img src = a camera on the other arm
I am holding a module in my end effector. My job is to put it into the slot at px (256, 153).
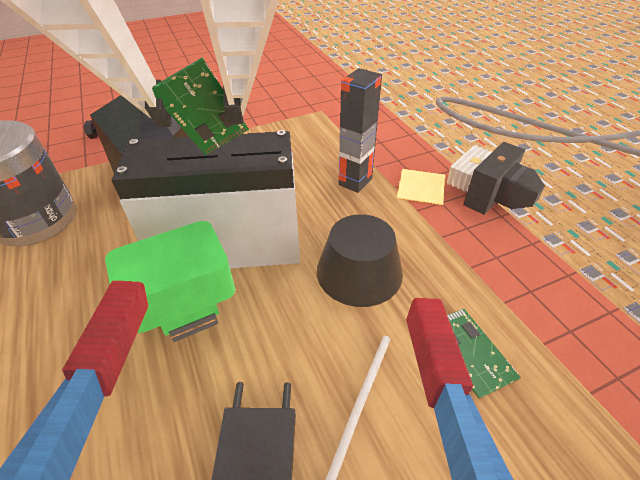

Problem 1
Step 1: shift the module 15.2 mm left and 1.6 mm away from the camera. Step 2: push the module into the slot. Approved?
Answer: Not yet. That move goes the wrong way. Tilt the module's top 18° right and 17° away from the camera, pivoting on its lower end. Twist it 18° clockwise, as seen from its top. Move the module 15.2 mm right and 1.6 mm away from the camera. Then guide it straight in.

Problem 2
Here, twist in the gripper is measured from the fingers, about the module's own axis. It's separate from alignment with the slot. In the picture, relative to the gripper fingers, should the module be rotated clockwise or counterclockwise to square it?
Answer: It should be rotated clockwise.

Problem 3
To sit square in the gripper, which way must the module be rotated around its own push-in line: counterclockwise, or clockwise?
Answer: It must be rotated clockwise, by 20 degrees.
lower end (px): (227, 141)
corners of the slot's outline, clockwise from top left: (231, 154), (281, 151), (281, 153), (230, 156)
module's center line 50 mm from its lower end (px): (177, 75)
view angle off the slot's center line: 57°
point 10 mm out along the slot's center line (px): (253, 139)
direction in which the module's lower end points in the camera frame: [0.26, 0.39, 0.88]
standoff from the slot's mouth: 11.5 mm
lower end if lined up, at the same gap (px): (253, 136)
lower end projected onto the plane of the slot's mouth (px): (230, 158)
